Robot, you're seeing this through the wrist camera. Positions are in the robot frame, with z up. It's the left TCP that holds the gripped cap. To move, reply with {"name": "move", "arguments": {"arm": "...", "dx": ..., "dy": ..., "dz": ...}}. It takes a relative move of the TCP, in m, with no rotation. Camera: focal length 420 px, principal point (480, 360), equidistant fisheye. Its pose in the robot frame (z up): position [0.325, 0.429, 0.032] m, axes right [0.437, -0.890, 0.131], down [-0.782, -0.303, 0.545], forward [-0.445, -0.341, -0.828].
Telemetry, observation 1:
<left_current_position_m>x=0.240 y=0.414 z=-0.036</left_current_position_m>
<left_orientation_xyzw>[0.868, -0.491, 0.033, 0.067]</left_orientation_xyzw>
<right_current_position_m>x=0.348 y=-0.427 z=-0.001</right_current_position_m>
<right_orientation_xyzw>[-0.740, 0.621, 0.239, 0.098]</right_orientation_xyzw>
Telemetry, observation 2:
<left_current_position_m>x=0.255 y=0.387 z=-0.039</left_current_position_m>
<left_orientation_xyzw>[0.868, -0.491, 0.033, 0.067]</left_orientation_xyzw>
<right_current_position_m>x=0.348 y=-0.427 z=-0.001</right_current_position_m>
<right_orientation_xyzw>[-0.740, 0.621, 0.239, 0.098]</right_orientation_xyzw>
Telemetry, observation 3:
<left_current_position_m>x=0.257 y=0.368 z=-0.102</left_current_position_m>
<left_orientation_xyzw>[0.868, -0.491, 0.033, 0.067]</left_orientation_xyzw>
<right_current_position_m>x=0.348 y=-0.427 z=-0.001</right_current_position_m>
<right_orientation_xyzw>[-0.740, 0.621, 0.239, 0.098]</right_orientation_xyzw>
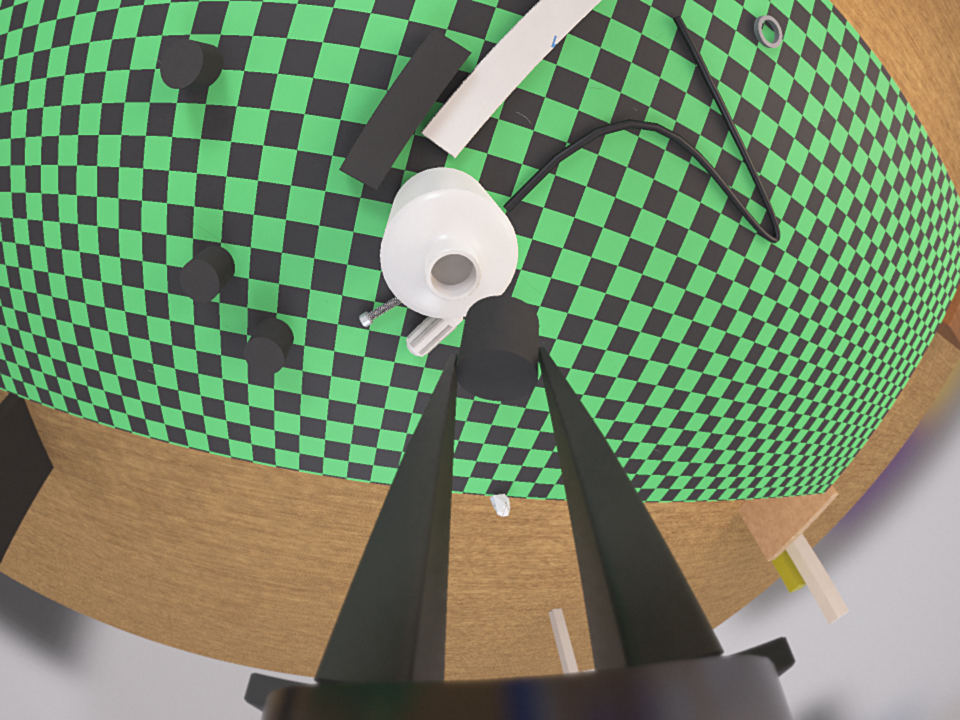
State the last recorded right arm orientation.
[-0.740, 0.621, 0.239, 0.098]
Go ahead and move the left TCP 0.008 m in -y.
{"name": "move", "arguments": {"arm": "left", "dx": 0.000, "dy": -0.008, "dz": 0.000}}
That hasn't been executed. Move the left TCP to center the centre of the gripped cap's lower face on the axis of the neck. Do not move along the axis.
{"name": "move", "arguments": {"arm": "left", "dx": 0.007, "dy": 0.024, "dz": 0.000}}
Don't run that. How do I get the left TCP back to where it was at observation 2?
{"name": "move", "arguments": {"arm": "left", "dx": -0.002, "dy": 0.019, "dz": 0.063}}
